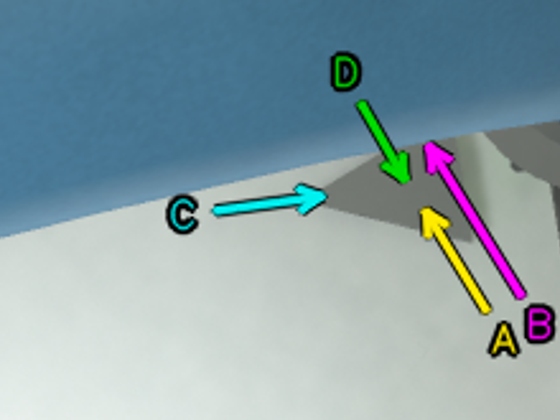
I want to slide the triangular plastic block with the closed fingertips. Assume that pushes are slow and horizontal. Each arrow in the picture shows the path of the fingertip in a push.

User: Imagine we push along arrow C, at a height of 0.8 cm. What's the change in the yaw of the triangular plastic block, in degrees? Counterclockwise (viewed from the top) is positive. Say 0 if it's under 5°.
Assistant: 0

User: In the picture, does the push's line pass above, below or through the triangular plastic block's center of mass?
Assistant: Through it

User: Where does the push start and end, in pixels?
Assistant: From [216, 210] to [320, 196]
